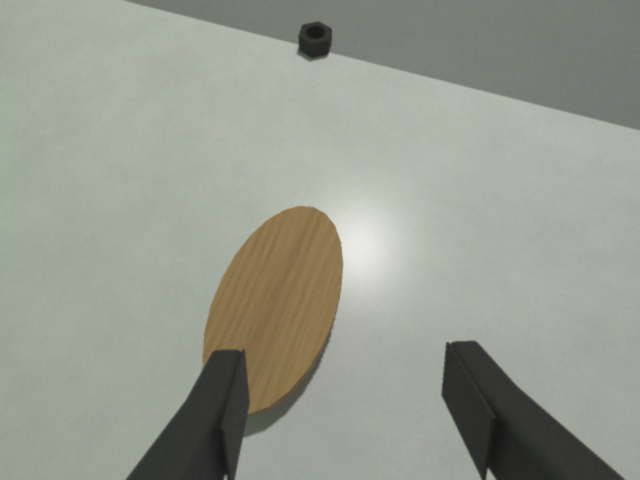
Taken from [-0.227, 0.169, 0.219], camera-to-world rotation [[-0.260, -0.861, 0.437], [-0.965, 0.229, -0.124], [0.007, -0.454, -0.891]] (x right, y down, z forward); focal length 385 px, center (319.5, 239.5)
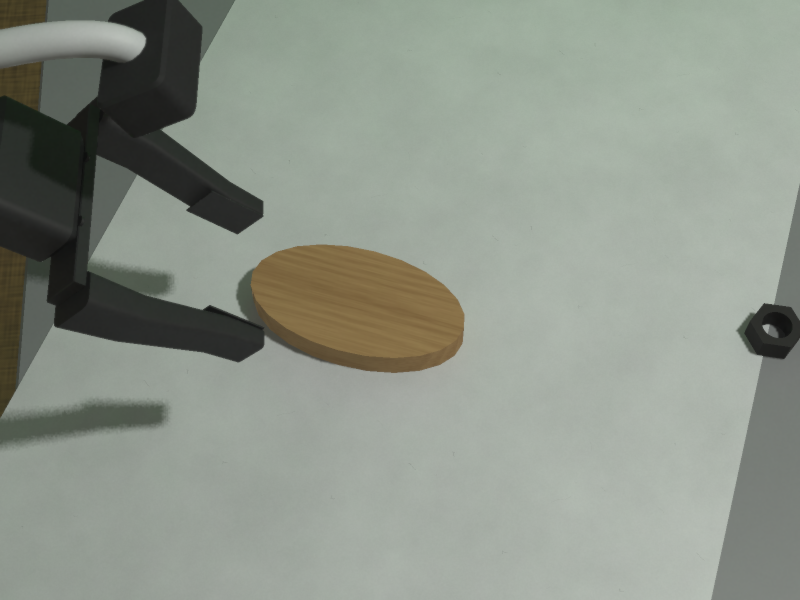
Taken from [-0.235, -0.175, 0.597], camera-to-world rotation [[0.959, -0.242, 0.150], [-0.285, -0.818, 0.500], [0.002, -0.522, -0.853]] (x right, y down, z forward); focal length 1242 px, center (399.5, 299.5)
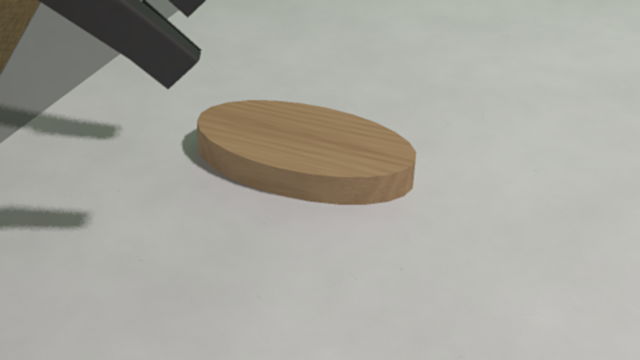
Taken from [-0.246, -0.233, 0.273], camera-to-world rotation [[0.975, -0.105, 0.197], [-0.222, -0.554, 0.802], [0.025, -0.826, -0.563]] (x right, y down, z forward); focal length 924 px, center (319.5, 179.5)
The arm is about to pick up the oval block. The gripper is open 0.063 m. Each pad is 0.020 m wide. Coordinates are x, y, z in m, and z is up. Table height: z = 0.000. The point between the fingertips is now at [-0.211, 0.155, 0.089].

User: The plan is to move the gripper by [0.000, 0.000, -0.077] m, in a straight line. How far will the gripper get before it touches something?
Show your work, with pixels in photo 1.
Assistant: Path of the gripper's tip: [346, 372] to [335, 395]
Height above the table: 0.089 m to 0.013 m
After 0.066 m, a finger hits the oval block at [249, 413].
Answer: About 0.066 m

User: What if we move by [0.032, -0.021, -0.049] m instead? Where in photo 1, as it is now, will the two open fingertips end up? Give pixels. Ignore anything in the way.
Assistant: [294, 310] and [426, 305]

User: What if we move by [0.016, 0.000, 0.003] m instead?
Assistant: [237, 325] and [426, 319]

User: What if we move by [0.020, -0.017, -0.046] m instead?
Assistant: [292, 336] and [430, 331]
